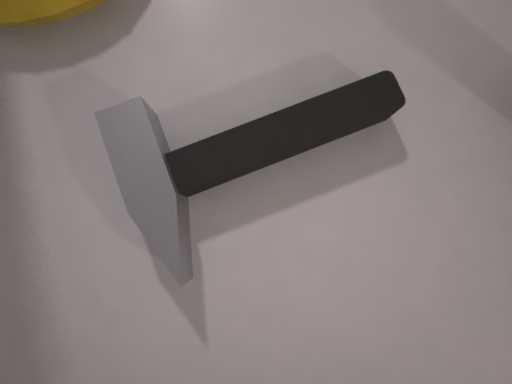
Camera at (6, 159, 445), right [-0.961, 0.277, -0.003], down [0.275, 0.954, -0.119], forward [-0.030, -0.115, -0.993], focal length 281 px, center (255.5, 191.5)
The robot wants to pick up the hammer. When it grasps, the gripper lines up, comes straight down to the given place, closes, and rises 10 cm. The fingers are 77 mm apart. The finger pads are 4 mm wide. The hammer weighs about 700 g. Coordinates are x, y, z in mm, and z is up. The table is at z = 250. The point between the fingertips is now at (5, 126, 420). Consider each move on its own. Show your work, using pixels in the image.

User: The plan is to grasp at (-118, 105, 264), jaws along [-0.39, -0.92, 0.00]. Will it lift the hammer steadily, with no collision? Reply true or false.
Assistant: Open fingertips: (407, 152) and (413, 44)
Their height above the table: 14 mm
Way in: clear.
Between the pads: nothing. They close 5 mm to the side of it.
Answer: false

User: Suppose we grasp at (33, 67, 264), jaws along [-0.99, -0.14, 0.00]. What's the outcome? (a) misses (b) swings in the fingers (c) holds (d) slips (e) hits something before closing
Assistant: Open fingertips: (127, 126) and (233, 81)
Their height above the table: 14 mm
Way in: a finger hits the hammer at (114, 115).
Answer: e
